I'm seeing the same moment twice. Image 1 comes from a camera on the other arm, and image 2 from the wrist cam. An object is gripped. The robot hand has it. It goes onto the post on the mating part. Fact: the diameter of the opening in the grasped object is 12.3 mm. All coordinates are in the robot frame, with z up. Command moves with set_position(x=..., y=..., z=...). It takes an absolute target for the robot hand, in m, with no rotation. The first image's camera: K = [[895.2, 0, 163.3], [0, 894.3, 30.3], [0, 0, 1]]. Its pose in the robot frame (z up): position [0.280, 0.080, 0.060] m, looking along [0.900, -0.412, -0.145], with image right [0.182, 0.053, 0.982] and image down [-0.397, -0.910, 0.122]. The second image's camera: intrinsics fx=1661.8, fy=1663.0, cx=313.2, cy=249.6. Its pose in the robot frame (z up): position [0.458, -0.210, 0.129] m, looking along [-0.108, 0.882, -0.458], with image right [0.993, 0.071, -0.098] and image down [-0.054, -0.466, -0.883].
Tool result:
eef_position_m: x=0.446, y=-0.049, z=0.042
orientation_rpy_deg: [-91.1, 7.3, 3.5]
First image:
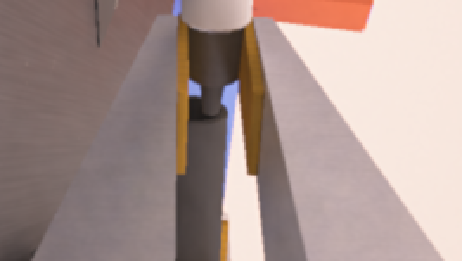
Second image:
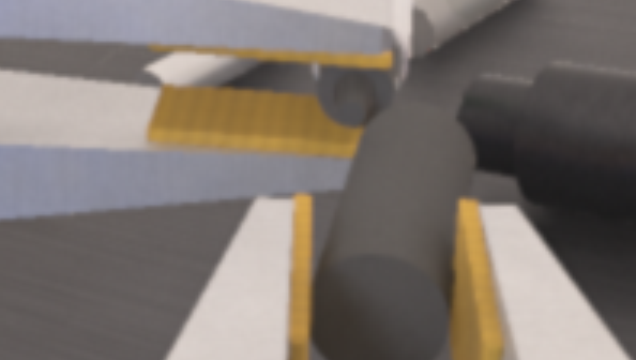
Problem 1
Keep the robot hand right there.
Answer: set_position(x=0.446, y=-0.049, z=0.042)
